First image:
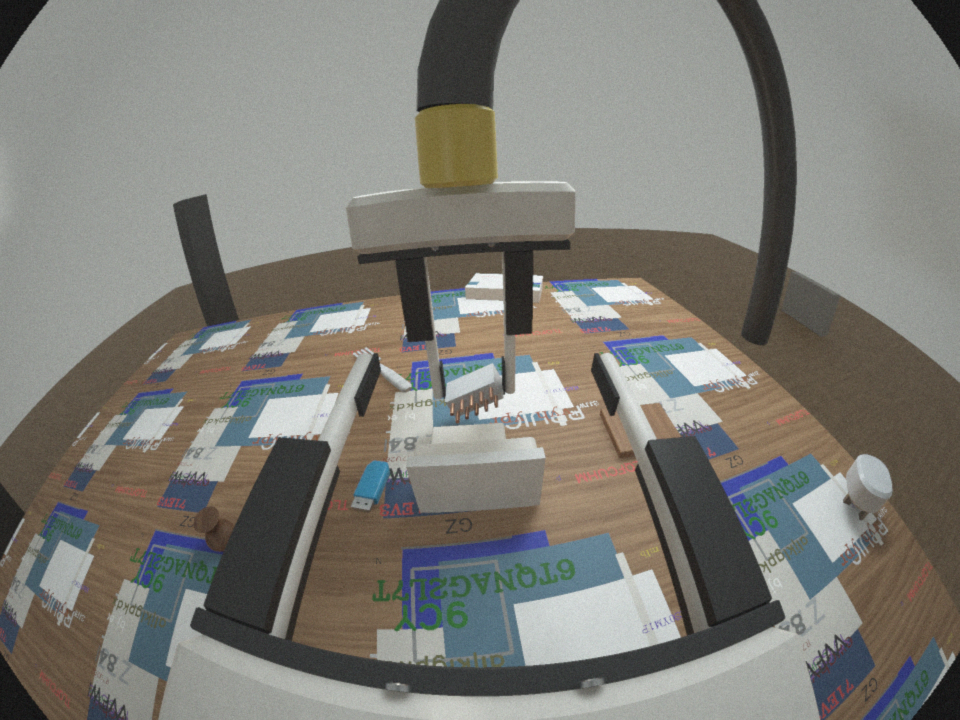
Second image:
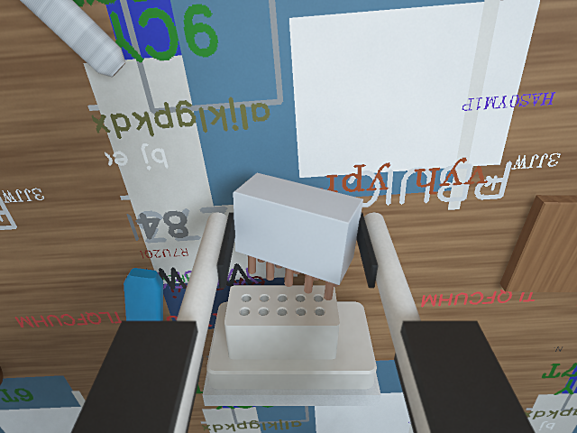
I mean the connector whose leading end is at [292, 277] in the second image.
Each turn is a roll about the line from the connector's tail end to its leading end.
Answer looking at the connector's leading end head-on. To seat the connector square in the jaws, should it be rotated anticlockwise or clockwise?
clockwise

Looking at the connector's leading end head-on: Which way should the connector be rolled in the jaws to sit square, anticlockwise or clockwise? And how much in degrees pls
clockwise, 24.4 deg

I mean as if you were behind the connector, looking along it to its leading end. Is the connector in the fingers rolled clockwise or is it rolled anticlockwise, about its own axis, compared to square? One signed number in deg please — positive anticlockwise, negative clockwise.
-24.4
